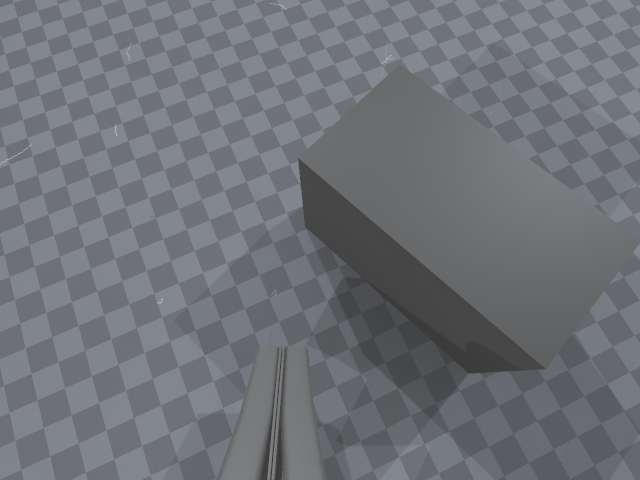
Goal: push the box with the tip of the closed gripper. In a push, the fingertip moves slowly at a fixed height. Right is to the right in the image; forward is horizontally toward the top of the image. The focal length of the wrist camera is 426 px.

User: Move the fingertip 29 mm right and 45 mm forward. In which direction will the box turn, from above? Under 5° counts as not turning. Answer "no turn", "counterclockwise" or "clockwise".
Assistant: clockwise

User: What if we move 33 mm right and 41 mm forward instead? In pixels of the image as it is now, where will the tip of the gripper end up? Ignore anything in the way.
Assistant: (395, 223)

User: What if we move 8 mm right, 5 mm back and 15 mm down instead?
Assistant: (314, 386)

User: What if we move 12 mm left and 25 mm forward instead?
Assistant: (243, 276)

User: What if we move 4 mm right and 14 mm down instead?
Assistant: (299, 367)

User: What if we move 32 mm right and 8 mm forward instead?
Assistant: (398, 334)
